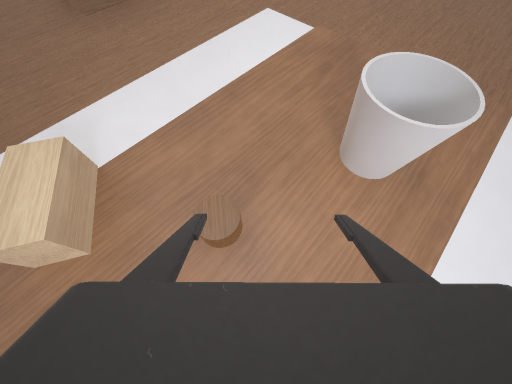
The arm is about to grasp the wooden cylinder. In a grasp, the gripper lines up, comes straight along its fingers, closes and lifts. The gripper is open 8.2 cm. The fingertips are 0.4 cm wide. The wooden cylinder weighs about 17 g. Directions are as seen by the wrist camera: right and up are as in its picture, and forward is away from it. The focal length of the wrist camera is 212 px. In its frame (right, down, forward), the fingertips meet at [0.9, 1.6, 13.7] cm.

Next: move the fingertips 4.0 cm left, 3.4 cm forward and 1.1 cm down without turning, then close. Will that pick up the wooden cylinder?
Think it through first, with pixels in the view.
Open fingertips: [166, 224] and [268, 225]
Their height above the table: 1.8 cm
Way in: clear.
The fingers overlap it by 1.5 cm from their tips.
Width at the pads: 3.6 cm
Once gripped, the pads press on it about 15° from head-on.
Weight: about 17 g
Center of mass: [218, 221]
The pads can hold that.
Answer: Yes

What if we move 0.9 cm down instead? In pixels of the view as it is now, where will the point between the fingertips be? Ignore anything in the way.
[270, 230]

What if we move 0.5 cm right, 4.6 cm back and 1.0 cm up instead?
[289, 204]

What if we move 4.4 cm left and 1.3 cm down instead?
[202, 237]

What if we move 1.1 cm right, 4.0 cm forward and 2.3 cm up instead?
[280, 183]
